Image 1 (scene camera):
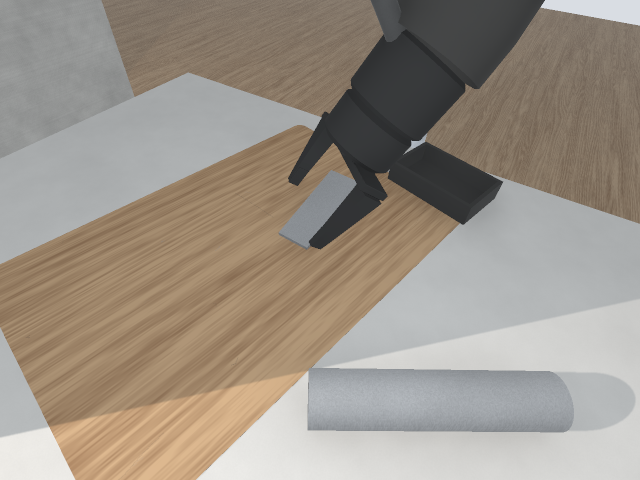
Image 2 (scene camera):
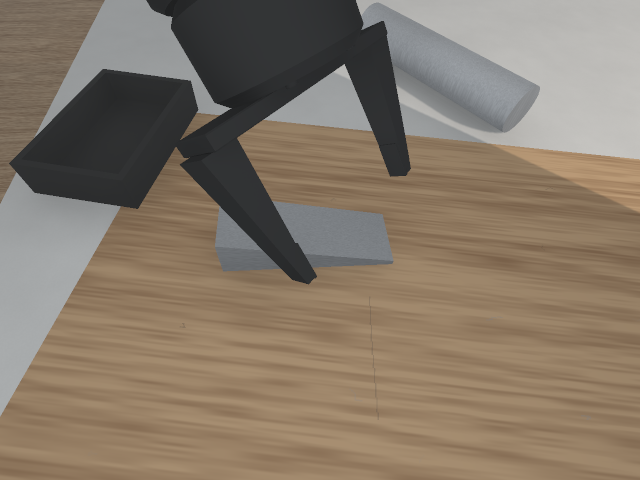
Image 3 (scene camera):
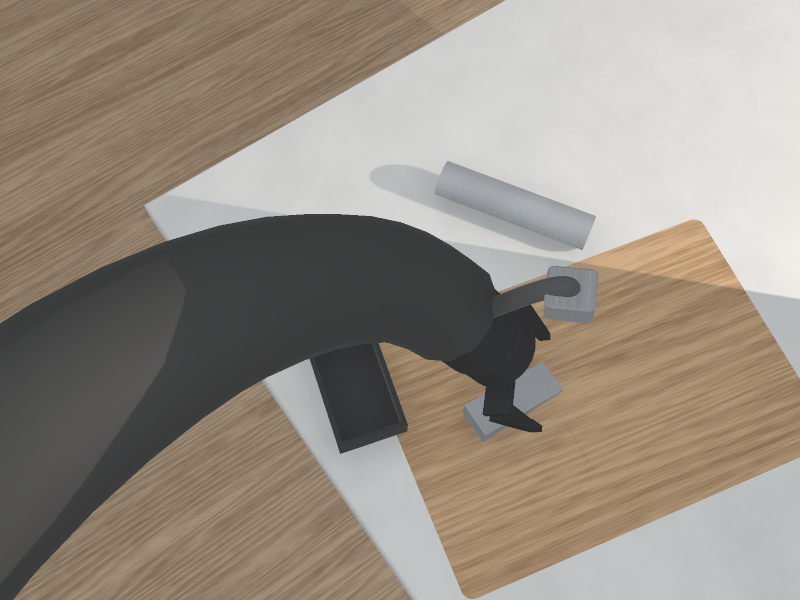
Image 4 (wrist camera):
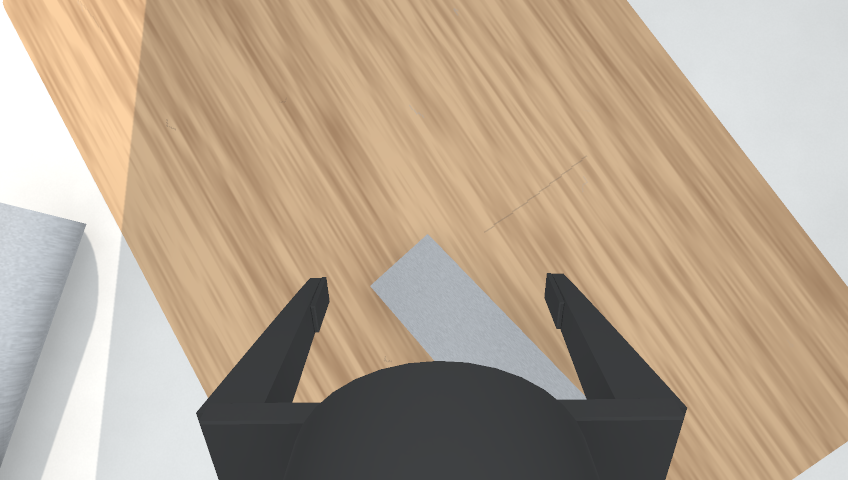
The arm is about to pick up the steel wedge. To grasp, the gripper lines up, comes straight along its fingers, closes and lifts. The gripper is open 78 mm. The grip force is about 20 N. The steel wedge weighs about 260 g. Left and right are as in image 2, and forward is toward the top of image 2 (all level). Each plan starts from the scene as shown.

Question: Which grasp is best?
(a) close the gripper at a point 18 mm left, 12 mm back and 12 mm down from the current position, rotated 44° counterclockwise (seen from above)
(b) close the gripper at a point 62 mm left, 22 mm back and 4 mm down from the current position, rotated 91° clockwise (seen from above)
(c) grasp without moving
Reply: (a)

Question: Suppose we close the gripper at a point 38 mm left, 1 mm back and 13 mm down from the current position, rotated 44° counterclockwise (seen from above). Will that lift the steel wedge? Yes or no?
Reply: Yes

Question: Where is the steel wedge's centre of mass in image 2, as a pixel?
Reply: [286, 235]

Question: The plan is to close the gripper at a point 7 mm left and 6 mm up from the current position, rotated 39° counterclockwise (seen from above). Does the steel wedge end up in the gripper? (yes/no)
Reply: no

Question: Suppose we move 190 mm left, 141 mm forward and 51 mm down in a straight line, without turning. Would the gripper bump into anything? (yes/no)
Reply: yes

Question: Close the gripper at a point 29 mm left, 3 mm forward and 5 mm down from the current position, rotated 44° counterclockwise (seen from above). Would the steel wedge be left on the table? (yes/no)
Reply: yes

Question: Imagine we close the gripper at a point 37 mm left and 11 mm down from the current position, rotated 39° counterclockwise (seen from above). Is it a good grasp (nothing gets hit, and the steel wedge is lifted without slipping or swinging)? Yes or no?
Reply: Yes

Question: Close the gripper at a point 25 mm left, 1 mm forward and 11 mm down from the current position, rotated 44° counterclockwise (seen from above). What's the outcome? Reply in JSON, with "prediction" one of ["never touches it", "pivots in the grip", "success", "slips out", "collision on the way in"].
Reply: {"prediction": "success"}

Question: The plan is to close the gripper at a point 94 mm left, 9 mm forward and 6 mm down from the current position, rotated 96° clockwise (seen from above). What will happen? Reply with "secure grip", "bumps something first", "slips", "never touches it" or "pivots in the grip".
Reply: bumps something first

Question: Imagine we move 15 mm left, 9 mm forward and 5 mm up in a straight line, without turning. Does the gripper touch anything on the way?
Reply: No.
